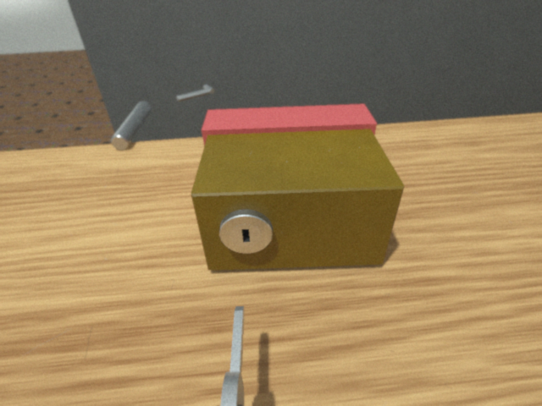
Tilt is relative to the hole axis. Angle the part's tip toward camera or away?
away

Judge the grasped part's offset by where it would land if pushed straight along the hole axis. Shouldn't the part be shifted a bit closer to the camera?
No

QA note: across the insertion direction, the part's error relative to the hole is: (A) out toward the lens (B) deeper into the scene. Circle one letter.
A
